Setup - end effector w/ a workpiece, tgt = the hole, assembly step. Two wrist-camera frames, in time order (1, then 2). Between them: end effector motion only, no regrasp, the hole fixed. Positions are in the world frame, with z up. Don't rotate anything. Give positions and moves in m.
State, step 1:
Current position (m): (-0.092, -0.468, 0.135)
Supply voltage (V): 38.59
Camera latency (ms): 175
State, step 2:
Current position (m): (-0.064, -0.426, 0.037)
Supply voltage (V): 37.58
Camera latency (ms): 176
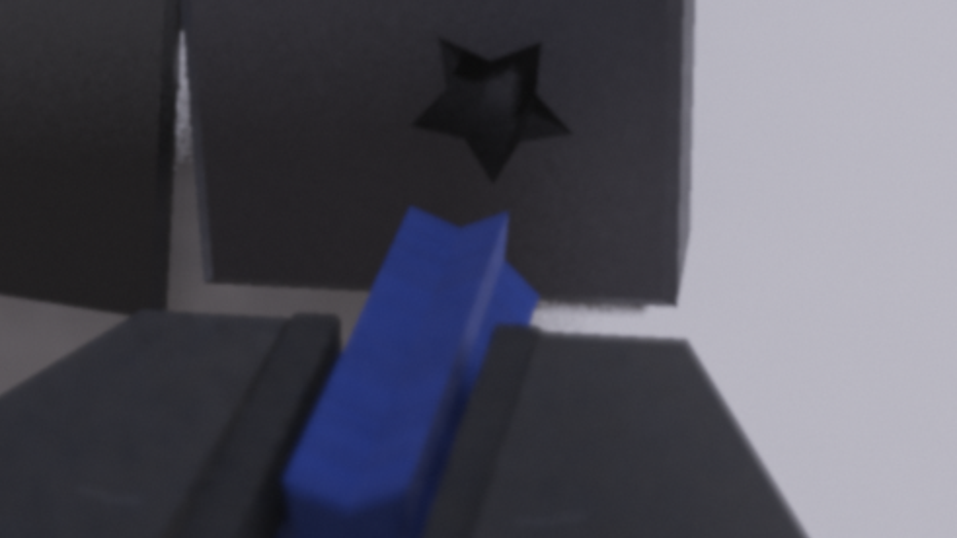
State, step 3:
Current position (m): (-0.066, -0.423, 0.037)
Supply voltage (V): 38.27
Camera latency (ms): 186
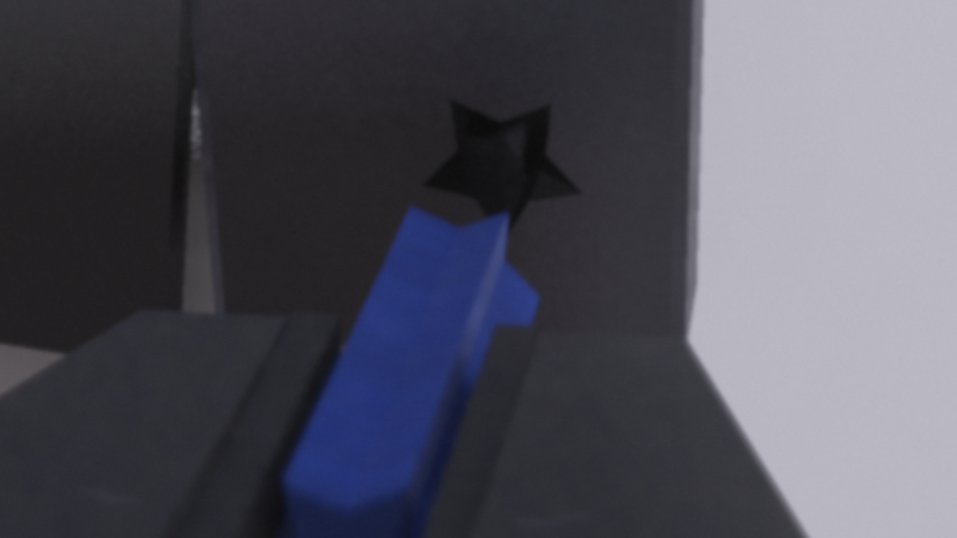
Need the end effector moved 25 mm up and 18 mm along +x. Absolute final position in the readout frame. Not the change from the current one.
(-0.048, -0.423, 0.062)
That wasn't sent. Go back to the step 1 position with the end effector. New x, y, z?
(-0.092, -0.468, 0.135)
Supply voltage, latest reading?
38.27 V
